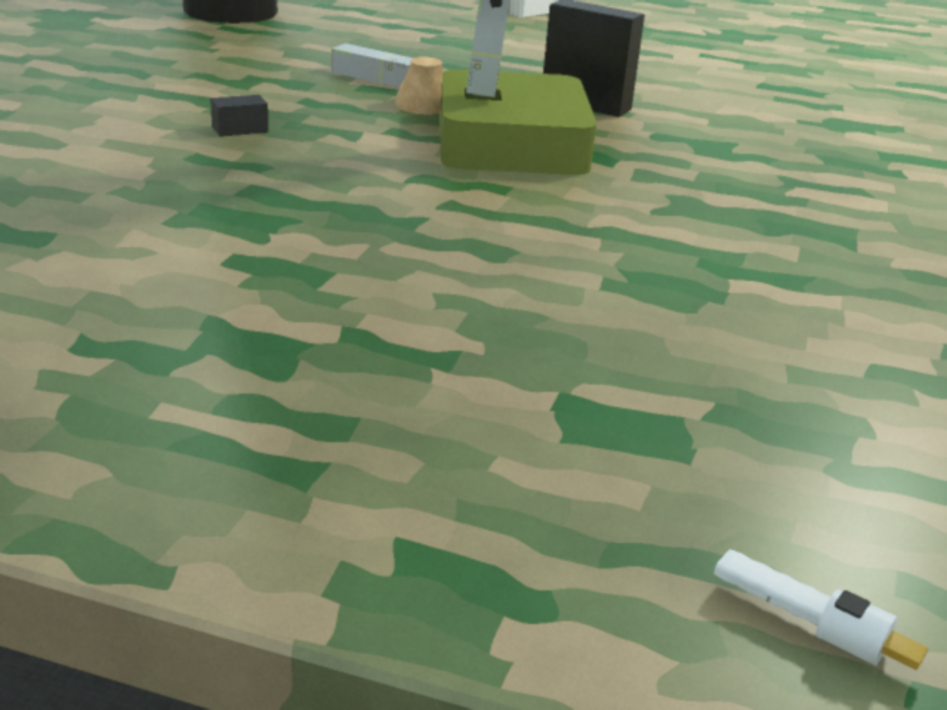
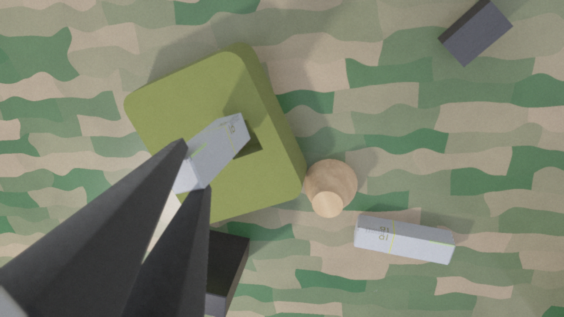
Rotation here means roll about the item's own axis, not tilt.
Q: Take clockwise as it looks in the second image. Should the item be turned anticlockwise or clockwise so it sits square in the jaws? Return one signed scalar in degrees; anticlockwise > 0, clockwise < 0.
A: 5
